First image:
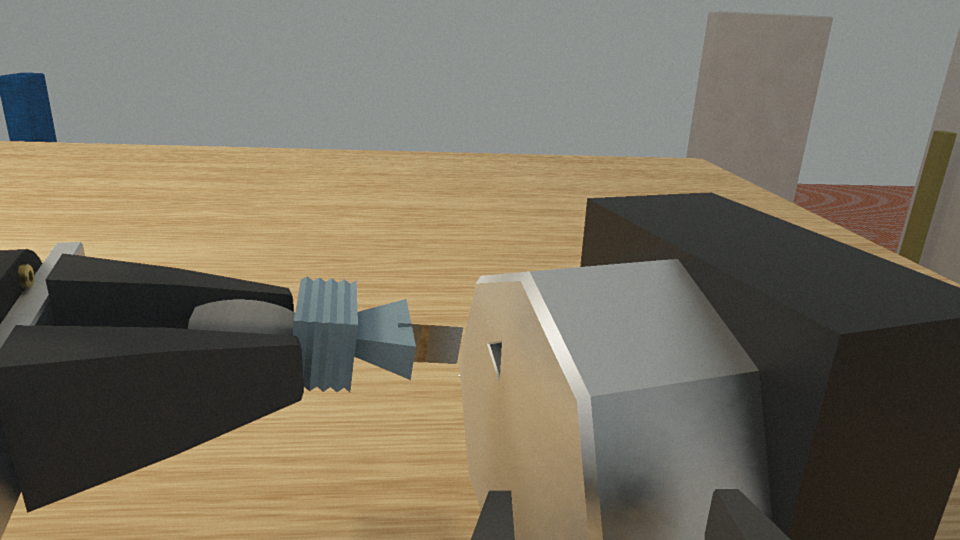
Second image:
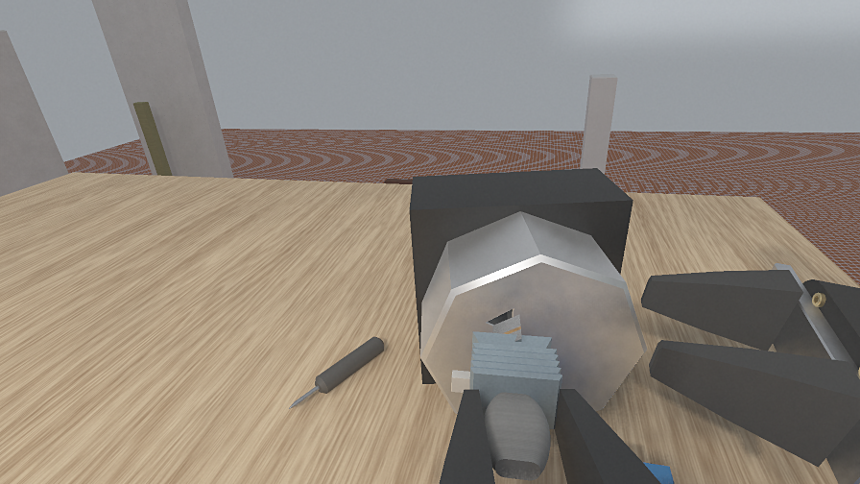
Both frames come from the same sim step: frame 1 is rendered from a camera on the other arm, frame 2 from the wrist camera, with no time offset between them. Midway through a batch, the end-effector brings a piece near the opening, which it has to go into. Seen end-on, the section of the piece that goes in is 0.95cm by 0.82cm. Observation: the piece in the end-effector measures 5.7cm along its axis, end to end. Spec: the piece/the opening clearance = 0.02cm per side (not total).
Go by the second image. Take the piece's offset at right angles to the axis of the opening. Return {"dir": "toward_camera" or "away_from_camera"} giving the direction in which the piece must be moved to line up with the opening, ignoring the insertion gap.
{"dir": "away_from_camera"}
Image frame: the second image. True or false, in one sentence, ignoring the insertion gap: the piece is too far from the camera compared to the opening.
False, it is not too far from the camera.
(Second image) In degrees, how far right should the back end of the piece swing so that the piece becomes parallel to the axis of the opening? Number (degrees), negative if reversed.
6
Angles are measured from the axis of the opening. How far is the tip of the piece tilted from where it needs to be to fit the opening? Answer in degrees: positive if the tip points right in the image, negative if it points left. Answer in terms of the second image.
+6°
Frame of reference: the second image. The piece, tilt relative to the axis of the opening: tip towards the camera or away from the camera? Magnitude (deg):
away, 9°
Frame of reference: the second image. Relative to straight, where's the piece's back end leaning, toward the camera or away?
It's leaning toward the camera.
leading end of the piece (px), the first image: (458, 340)
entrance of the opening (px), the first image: (496, 355)
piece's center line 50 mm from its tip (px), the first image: (226, 326)
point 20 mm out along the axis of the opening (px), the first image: (413, 366)
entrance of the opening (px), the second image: (503, 321)
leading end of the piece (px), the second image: (510, 326)
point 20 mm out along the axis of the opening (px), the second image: (513, 361)
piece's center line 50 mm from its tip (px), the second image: (516, 444)
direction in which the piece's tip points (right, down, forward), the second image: [0.14, -0.34, 0.93]
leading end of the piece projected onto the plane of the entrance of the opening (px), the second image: (505, 308)
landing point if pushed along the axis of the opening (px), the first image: (497, 335)
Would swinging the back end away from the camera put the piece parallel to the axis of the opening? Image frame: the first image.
no
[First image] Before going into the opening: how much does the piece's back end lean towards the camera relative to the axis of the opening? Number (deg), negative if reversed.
-4
